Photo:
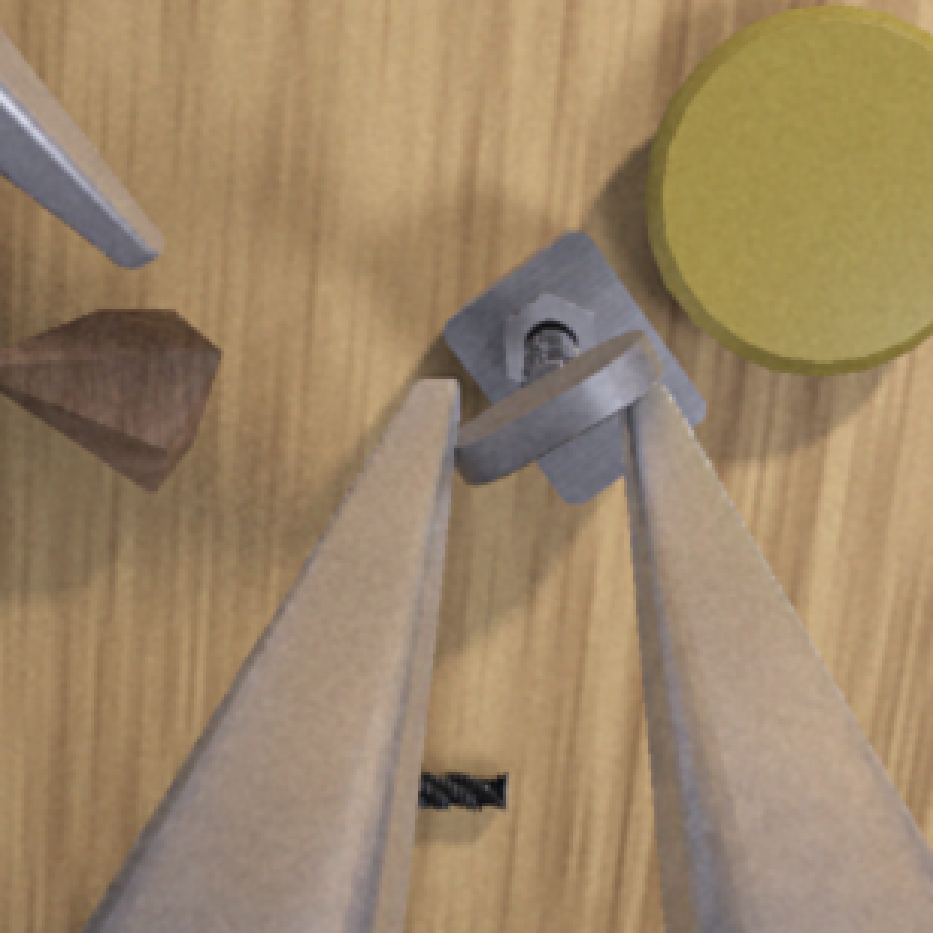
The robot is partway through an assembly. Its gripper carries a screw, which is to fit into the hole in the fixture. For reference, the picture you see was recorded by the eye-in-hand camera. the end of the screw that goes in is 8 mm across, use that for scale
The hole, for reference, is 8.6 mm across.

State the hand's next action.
It's lined up and straight, so push it straight in.
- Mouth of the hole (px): [550, 346]
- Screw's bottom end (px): [551, 354]
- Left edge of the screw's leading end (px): [525, 354]
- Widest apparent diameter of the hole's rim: 53 px
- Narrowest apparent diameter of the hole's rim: 53 px
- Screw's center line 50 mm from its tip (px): [555, 423]
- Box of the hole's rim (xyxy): [524, 319, 577, 372]
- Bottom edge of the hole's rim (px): [550, 372]
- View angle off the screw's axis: 8 deg
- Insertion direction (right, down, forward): [-0.04, -0.16, 0.99]
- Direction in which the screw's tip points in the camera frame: [-0.04, -0.16, 0.99]

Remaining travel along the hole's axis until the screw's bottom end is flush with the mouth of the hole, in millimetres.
Hard to tell from nearly end-on: roughly 7 to 24 mm. A look from the side would settle it.
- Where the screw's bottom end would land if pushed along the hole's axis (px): [550, 345]
